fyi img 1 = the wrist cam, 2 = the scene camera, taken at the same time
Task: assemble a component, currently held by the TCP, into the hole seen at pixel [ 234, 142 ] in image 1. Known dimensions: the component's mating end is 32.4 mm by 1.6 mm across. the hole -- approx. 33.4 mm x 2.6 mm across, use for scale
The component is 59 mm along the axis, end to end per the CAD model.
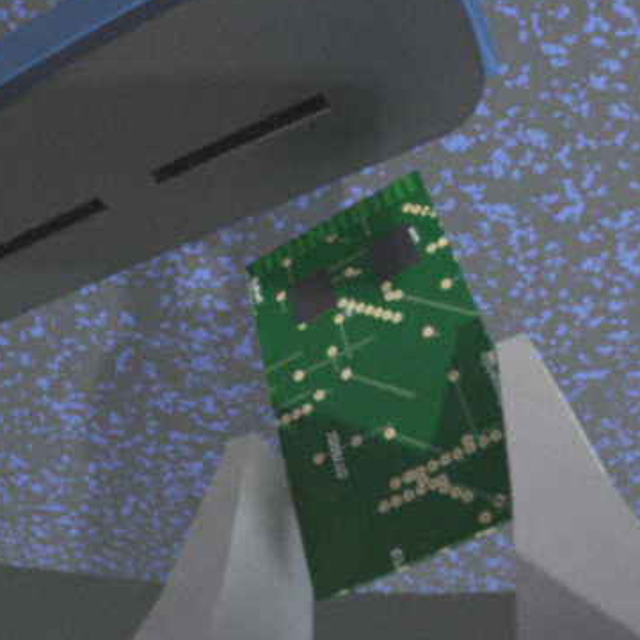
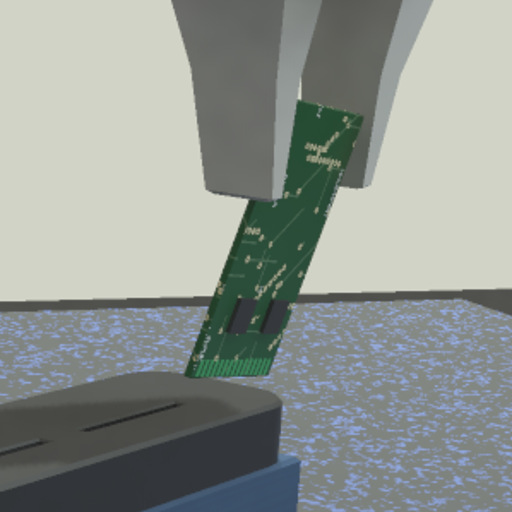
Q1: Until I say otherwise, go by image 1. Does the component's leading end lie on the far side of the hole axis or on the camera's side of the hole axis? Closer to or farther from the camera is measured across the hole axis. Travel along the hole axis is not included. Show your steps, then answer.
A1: Image 1: tip at (330, 220), hole at (234, 142)
Image 2: tip at (227, 376), hole at (132, 415)
Let g be the gap along the axis, d the offset away from image 1's camera, and s the offset to the right in image 1
s ≈ 17.2 mm
In image 1 it looks 8.4 mm out along the axis: 0.54 g + 0.83 d - 0.09 s = 8.4
In image 2 it looks 9.0 mm out along the axis: 0.97 g - 0.22 d + 0.08 s = 9.0
Solving: g = 9.2 mm, d = 6.0 mm
Final answer: Far side

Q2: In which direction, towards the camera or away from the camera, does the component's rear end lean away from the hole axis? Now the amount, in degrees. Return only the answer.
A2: Away, 5°

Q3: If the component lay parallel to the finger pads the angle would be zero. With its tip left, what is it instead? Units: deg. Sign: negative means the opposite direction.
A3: 8

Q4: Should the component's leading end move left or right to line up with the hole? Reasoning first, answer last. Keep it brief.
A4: Tip at (330, 220), hole at (234, 142)
Gap along the axis ≈ 9.3 mm
Pushed straight in, it lands at (332, 187)
Its miss has a component of 103.6 px right
Scale that way ≈ 6.02 px/mm
Offset = 103.6 / 6.02 = 17.2 mm
Final answer: Left

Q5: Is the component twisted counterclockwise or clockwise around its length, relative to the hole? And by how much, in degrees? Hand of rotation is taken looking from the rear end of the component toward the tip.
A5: Counterclockwise, 2°

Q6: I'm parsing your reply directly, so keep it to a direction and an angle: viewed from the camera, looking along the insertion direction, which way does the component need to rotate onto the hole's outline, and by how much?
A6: clockwise 2°

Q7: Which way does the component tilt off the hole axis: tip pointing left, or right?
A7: Left

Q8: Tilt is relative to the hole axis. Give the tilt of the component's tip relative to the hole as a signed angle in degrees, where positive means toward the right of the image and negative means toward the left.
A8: -15°
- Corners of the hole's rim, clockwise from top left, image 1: (148, 175), (320, 96), (328, 108), (156, 186)
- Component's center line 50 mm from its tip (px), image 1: (414, 495)
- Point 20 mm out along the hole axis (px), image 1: (217, 215)
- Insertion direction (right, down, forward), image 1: [0.00, -0.58, 0.82]
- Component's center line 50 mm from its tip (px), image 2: (312, 146)
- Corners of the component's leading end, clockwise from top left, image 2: (183, 375), (261, 373), (267, 376), (190, 378)
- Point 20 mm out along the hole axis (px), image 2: (139, 318)
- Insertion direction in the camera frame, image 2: [-0.10, 0.99, 0.12]
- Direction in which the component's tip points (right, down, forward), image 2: [-0.36, 0.93, 0.07]
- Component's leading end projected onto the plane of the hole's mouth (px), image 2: (223, 420)
